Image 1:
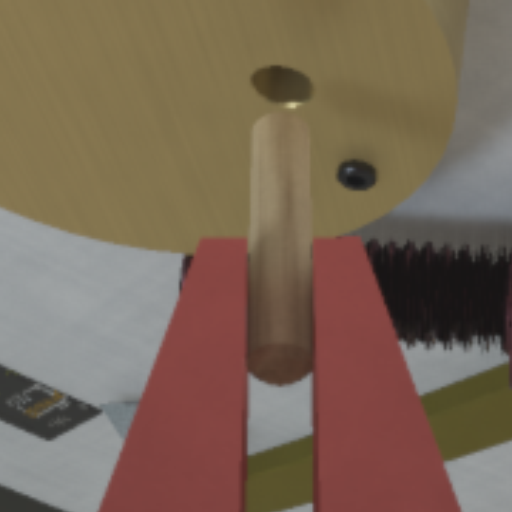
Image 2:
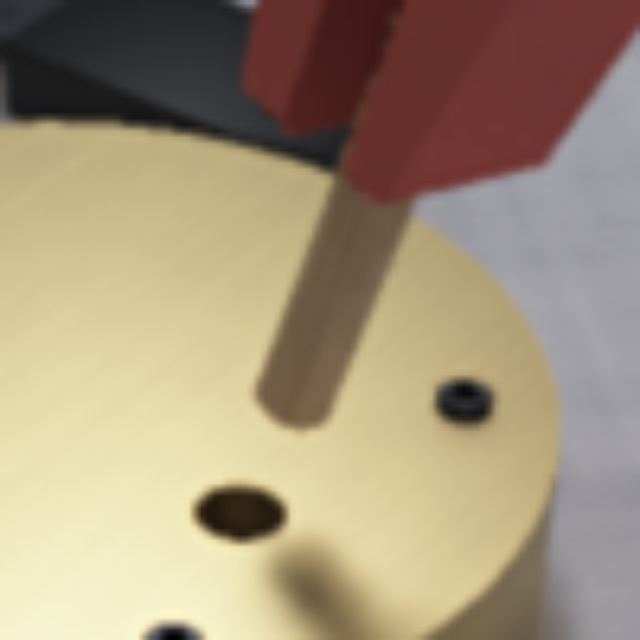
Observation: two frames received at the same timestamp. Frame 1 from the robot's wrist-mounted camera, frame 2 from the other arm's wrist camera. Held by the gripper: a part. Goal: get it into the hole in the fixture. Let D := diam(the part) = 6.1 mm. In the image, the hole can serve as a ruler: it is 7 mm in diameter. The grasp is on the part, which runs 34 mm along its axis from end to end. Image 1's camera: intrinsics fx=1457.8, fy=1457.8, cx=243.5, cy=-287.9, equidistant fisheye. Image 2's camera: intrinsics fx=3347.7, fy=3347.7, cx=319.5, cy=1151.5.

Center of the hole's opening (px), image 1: (282, 86)
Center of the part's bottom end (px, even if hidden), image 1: (280, 128)
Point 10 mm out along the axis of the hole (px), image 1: (266, 158)
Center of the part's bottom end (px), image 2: (288, 412)
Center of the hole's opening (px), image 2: (240, 512)
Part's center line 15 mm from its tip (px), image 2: (354, 242)
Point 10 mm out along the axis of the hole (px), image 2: (243, 402)
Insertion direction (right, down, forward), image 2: [-0.04, 0.67, 0.74]
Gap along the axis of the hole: 8.2 mm
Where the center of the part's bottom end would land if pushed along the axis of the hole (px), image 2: (284, 502)
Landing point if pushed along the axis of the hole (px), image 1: (293, 69)
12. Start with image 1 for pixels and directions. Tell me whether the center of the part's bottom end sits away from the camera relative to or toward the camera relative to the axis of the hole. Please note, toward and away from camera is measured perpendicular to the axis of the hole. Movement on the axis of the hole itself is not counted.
Toward
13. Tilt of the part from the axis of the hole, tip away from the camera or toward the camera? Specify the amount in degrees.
Away, 15°
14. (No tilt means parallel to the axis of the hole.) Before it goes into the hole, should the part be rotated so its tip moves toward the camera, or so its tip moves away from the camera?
It should be rotated so its tip moves toward the camera.
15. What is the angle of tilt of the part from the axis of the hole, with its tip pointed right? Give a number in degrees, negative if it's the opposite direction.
-8
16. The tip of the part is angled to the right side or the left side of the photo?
It is angled to the left side.
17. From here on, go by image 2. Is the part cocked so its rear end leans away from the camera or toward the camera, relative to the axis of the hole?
Away
